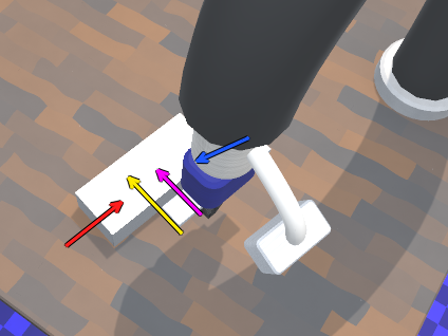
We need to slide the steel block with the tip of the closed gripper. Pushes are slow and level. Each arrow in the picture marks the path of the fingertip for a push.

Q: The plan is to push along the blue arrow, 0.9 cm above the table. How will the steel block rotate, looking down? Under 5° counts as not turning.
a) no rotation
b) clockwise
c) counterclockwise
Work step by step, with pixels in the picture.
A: The push goes from [247, 138] to [197, 160].
In the picture, it goes mostly left.
The center of mass is at [148, 178].
The push's line passes through the center of mass.
Pushing left, through the center of mass, slides it with almost no turn.
Answer: a
